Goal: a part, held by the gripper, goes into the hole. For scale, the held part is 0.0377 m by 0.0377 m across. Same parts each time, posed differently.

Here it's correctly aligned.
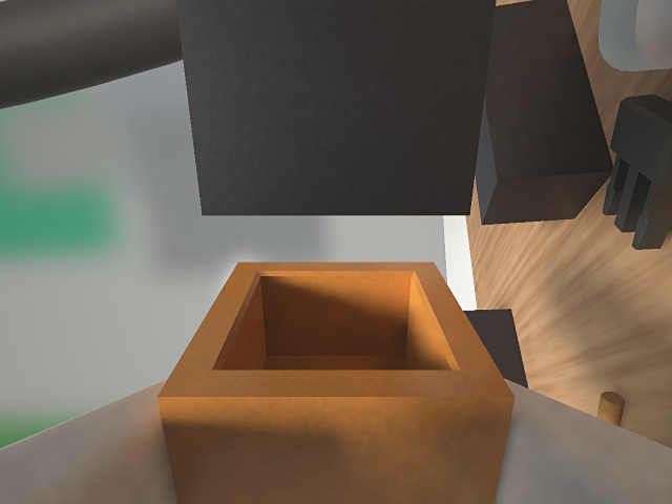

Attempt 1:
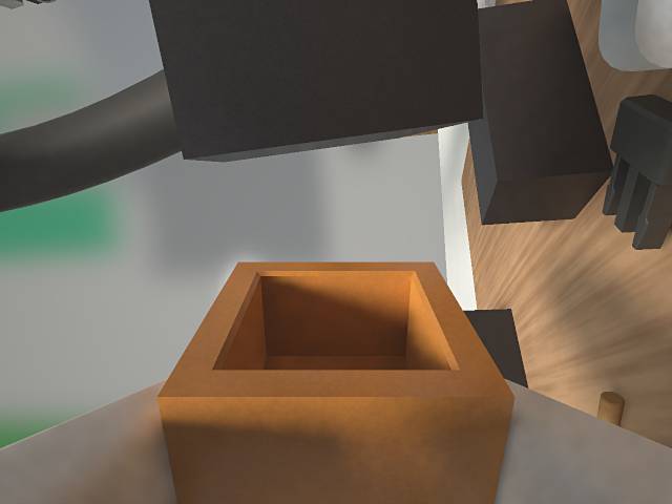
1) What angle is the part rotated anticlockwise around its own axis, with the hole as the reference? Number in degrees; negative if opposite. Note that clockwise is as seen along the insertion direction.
9
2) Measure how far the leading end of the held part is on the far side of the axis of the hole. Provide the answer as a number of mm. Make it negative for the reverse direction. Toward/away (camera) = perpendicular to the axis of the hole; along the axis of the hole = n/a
-4
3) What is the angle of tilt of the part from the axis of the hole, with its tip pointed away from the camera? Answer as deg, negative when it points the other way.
-8
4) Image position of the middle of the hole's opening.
(336, 309)

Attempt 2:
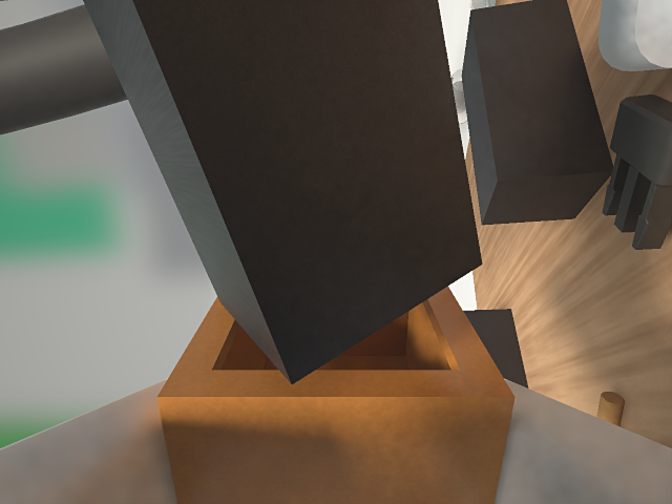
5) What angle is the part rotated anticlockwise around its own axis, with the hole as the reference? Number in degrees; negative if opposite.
31
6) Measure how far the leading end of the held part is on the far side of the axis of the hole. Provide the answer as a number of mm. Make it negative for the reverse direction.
-4
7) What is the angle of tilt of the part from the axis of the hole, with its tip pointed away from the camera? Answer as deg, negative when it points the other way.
1
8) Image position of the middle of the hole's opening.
(336, 309)

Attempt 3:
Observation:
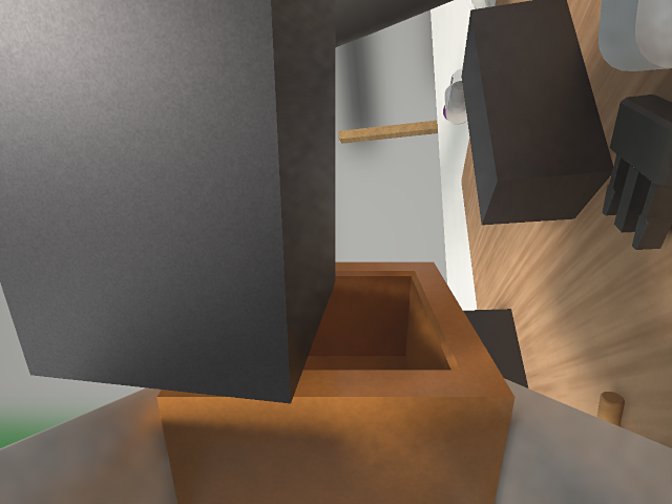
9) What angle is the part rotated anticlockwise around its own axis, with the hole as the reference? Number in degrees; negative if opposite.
-9
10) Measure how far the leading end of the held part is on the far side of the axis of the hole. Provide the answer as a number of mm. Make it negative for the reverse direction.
-7
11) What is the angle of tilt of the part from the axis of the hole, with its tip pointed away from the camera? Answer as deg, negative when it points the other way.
0
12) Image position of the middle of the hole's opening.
(336, 309)

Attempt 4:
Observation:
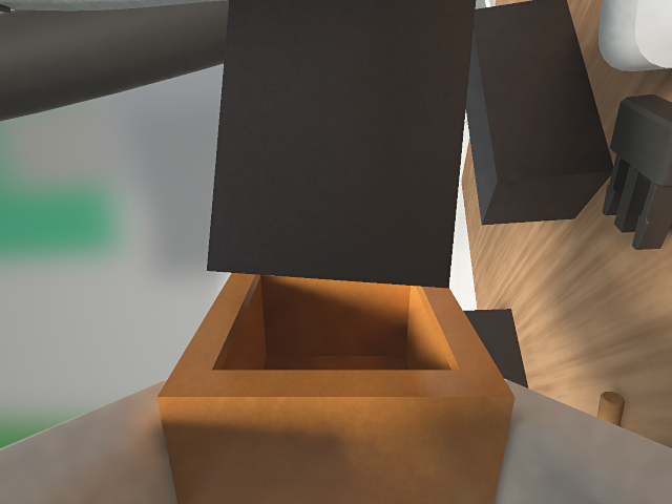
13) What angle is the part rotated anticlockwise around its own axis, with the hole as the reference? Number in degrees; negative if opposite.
10
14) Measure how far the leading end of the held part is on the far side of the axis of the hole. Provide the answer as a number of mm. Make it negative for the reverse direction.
0
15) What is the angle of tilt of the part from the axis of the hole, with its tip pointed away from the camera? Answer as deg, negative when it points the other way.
-20
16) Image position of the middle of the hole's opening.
(336, 309)

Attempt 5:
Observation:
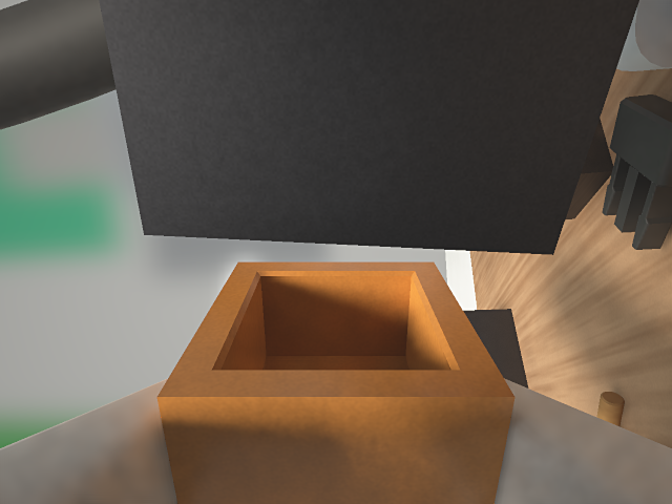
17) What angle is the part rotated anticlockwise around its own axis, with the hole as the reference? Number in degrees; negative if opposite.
-1
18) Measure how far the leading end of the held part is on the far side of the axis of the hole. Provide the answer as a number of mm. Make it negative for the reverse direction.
-20
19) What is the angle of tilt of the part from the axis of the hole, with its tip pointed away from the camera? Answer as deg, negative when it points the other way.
7
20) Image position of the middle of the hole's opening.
(336, 309)
